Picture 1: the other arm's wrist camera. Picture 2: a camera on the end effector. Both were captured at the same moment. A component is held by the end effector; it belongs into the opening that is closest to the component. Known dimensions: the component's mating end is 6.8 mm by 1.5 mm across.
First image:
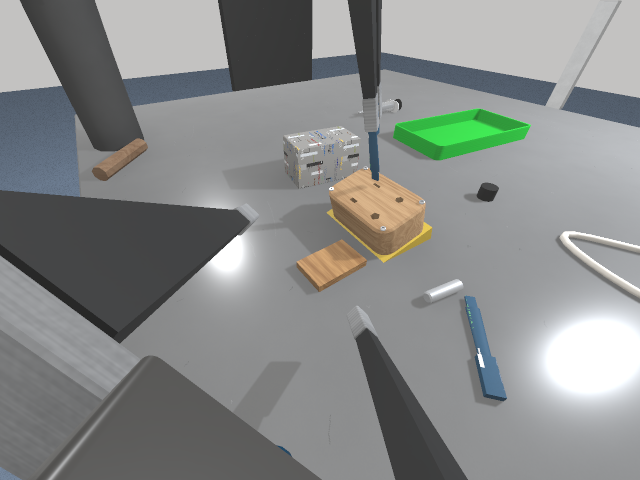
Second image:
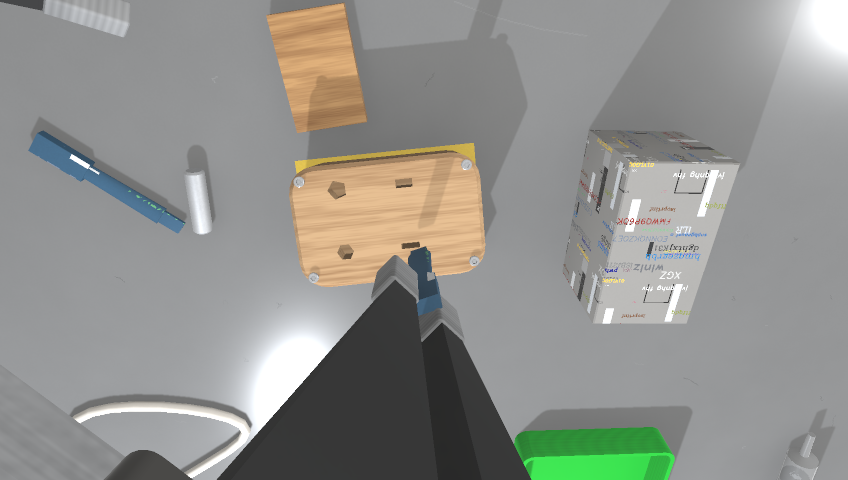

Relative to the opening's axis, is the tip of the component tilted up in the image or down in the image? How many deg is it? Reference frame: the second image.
0.0°
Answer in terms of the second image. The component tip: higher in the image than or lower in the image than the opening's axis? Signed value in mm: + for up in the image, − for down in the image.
-1
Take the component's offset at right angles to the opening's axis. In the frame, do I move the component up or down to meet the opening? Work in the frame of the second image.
up
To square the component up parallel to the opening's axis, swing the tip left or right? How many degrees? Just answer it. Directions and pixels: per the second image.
0.0°
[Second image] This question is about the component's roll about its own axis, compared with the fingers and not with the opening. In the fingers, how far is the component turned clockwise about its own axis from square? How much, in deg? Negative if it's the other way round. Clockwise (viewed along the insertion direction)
+27.6
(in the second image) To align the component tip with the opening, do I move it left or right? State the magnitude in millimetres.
Left, 3 mm
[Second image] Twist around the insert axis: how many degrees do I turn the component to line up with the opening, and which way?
12.7°, clockwise
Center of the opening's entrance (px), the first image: (376, 185)
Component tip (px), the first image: (375, 179)
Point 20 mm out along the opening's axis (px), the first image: (375, 166)
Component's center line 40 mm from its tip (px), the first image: (372, 139)
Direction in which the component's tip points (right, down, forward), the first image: [0.22, 0.64, 0.73]
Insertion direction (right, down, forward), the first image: [0.22, 0.64, 0.73]
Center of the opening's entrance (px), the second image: (410, 245)
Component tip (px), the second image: (418, 250)
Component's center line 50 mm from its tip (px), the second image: (421, 286)
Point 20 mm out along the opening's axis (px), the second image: (410, 256)
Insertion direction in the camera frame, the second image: [-0.03, -0.20, 0.98]
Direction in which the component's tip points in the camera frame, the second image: [-0.03, -0.20, 0.98]
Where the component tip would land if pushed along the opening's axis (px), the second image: (418, 248)
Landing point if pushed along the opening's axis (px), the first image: (375, 183)
